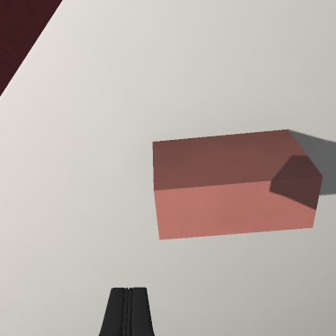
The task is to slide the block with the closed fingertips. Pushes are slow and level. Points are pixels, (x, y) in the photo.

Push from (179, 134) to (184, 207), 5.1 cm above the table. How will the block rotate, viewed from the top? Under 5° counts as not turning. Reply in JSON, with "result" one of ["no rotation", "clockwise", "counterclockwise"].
{"result": "counterclockwise"}
